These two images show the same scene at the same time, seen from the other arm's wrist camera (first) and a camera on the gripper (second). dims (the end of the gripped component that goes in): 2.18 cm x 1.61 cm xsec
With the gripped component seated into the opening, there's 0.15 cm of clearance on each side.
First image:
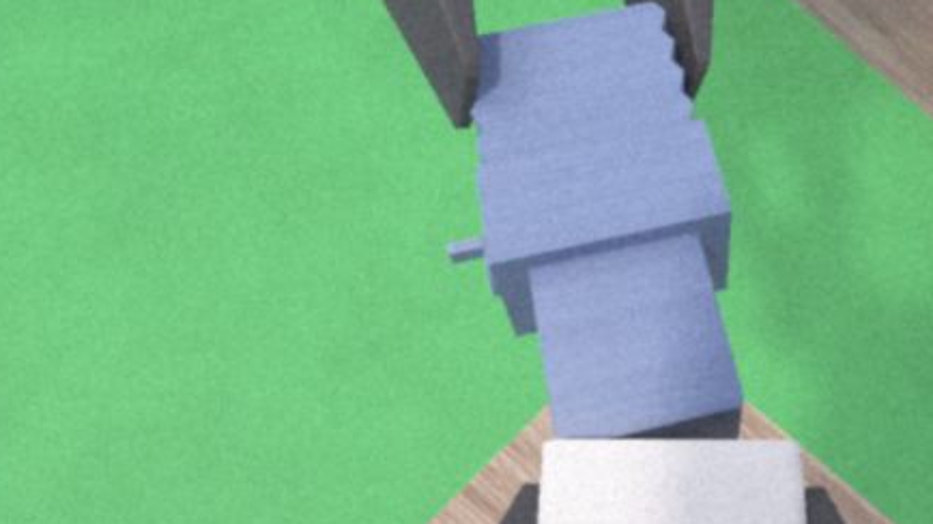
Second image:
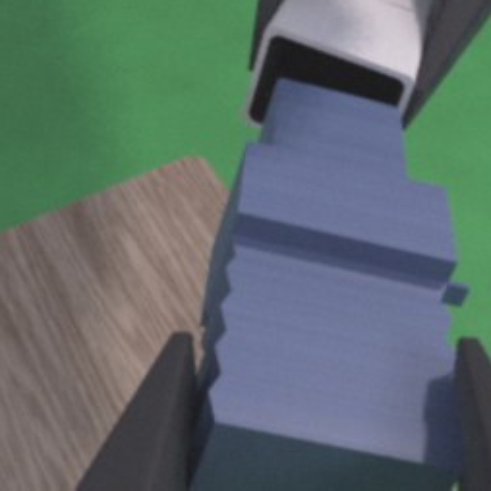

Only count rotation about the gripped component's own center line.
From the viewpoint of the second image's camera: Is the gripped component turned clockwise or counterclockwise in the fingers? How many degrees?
16 deg clockwise

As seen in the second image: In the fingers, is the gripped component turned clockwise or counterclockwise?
Clockwise
